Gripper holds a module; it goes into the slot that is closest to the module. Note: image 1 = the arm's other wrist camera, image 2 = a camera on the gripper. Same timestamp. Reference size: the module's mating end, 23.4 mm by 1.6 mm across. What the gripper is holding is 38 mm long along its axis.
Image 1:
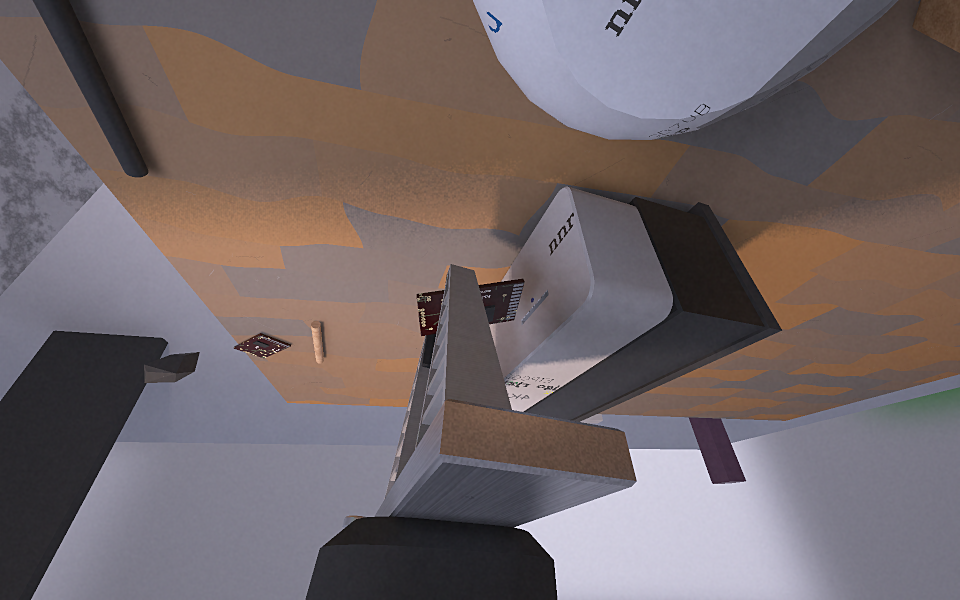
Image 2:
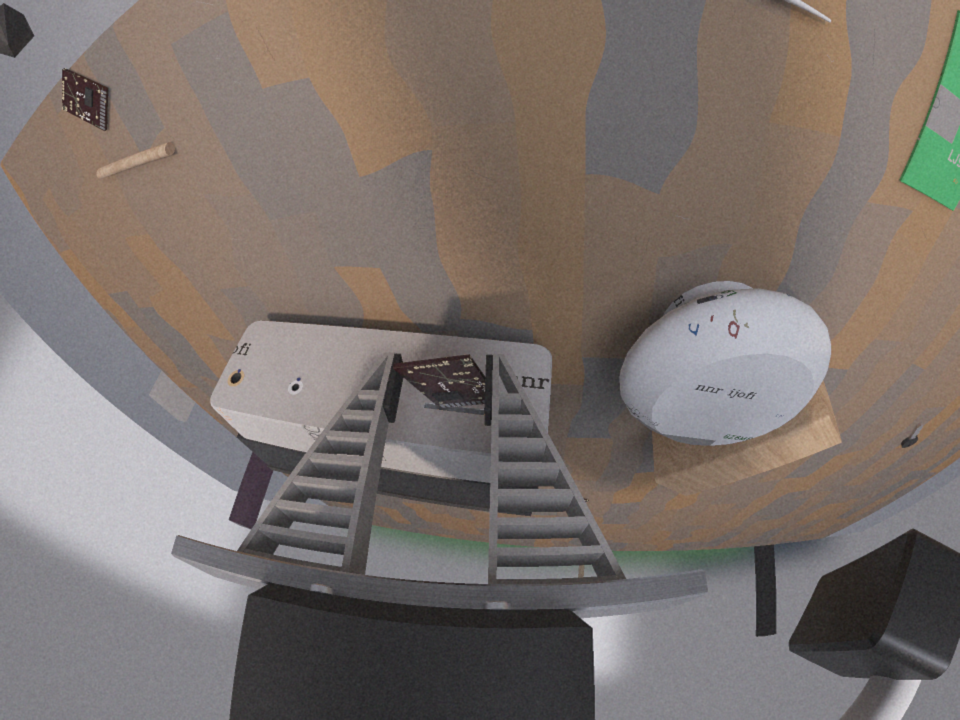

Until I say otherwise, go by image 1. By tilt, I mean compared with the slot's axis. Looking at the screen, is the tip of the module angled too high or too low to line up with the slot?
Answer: Too high
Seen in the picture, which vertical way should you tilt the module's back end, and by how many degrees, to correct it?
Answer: Up, 18°
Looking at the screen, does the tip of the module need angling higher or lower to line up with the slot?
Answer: Lower
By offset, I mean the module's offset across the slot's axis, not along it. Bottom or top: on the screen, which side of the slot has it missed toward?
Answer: top
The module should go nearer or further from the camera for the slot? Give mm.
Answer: Further, 7.3 mm.
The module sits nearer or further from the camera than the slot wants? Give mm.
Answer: Nearer, 7.3 mm.
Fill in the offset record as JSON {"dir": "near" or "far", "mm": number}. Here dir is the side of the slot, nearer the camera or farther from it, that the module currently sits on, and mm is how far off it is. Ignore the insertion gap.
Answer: {"dir": "near", "mm": 7.3}
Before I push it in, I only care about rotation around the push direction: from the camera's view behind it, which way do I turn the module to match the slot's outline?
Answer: Clockwise
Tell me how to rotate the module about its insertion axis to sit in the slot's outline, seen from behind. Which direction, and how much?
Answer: Clockwise, 6 degrees
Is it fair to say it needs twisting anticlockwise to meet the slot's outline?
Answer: No
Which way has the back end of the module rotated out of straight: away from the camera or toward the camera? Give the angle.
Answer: Away from the camera, 3°
